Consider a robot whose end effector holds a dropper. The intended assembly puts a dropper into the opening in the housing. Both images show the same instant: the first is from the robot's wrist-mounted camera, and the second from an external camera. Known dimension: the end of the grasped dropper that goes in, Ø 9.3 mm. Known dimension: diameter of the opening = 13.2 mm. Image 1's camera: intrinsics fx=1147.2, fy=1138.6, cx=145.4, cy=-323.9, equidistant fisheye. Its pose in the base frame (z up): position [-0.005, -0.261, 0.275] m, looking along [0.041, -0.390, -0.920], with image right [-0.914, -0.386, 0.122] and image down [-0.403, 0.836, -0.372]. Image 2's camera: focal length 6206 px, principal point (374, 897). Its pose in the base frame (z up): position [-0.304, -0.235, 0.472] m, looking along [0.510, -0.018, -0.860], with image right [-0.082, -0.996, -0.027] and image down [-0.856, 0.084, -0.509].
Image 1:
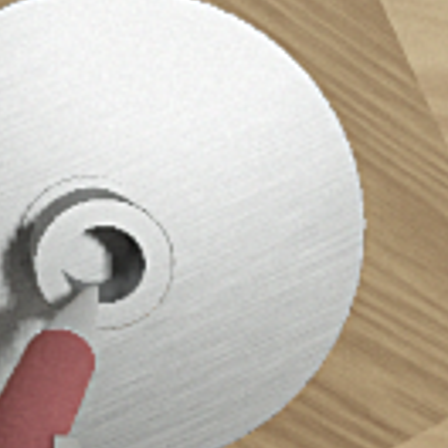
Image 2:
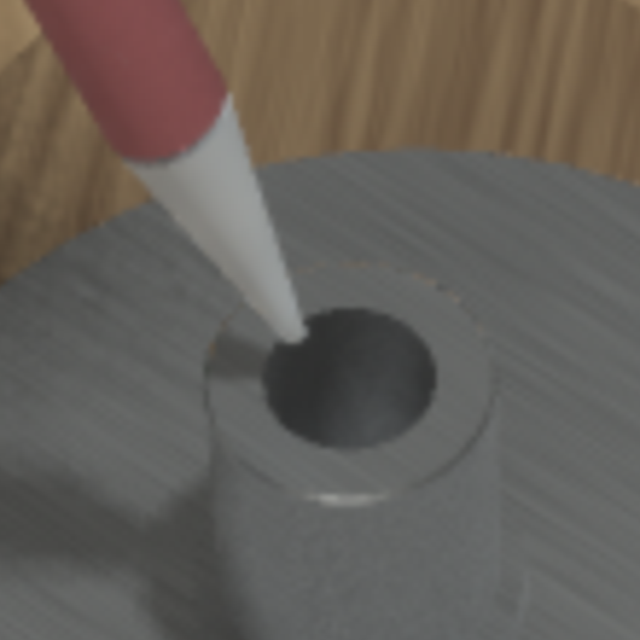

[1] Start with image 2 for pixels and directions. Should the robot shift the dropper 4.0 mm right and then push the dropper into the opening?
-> Not yet. Swing the dropper's back end 19 degrees right and 7 degrees towards the camera, pivoting on its tip. Then make that move, and guide it straight in.

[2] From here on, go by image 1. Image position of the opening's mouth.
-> (104, 264)

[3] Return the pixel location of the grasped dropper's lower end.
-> (92, 289)

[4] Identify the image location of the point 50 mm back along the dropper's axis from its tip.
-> (18, 445)

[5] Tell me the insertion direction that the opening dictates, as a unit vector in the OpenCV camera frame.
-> [-0.12, 0.37, 0.92]

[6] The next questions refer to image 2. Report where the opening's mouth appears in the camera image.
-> (349, 378)

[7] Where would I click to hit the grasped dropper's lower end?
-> (294, 334)

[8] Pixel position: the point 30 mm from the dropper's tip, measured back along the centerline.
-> (142, 70)

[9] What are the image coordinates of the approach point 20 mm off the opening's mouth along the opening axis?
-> (341, 219)

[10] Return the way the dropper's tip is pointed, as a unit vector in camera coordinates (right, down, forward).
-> [0.35, 0.56, 0.75]

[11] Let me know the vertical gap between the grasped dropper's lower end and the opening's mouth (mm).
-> 5.3 mm

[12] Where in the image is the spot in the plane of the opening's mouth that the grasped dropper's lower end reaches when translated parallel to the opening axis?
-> (296, 374)

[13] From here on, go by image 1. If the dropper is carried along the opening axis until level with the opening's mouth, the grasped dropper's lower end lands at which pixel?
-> (90, 284)

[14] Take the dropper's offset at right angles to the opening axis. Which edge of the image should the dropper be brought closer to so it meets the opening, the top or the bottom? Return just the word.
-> top

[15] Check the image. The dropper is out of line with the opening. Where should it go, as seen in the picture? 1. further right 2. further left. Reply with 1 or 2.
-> 1
